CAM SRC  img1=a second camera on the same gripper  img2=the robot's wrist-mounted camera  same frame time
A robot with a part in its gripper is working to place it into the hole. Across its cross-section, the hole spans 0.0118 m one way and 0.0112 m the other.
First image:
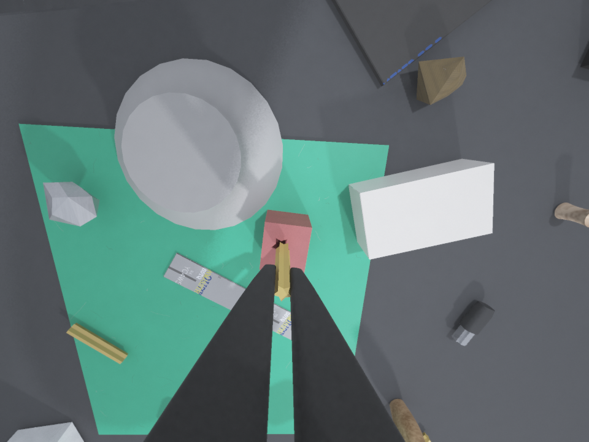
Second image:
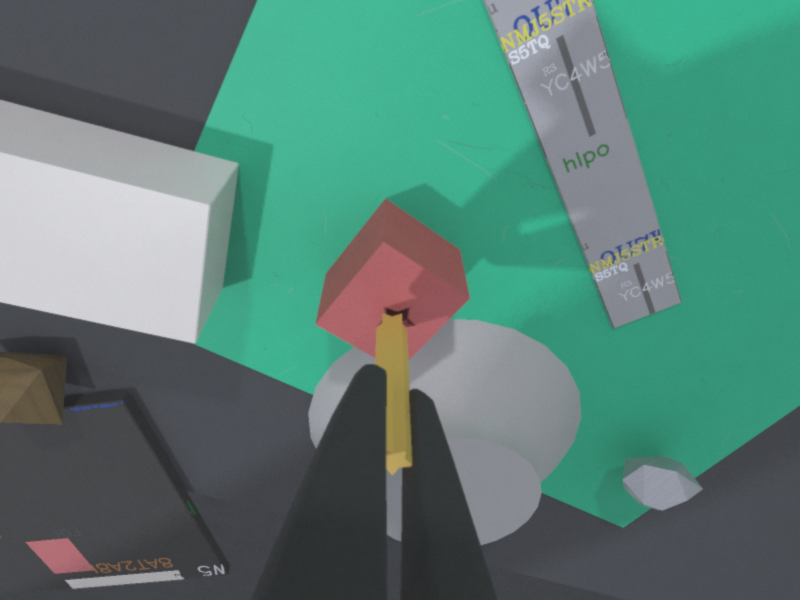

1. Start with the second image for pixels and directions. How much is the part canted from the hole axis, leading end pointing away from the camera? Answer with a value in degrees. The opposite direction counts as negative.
1
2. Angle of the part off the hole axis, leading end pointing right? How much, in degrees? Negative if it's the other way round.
-1
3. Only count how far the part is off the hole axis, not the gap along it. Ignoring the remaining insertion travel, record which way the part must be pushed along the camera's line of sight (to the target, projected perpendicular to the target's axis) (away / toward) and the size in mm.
Away, 1.1 mm
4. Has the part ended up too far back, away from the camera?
No
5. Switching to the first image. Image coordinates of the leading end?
(283, 247)
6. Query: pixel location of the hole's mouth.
(280, 245)
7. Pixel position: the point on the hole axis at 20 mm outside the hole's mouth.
(279, 259)
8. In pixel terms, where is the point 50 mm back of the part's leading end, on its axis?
(282, 290)
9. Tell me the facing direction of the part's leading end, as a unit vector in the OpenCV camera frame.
[-0.04, -0.34, 0.94]
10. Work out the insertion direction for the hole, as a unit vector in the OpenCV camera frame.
[-0.04, -0.31, 0.95]
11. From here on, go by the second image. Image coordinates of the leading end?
(391, 324)
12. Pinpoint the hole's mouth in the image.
(397, 321)
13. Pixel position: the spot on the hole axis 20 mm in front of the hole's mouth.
(397, 364)
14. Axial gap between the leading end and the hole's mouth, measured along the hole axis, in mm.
2.7 mm
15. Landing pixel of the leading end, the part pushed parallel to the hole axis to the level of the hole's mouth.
(391, 318)
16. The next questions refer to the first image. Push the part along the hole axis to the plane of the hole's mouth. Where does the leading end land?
(283, 246)
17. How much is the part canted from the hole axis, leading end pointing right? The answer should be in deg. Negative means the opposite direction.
0
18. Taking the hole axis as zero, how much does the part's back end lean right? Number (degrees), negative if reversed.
0
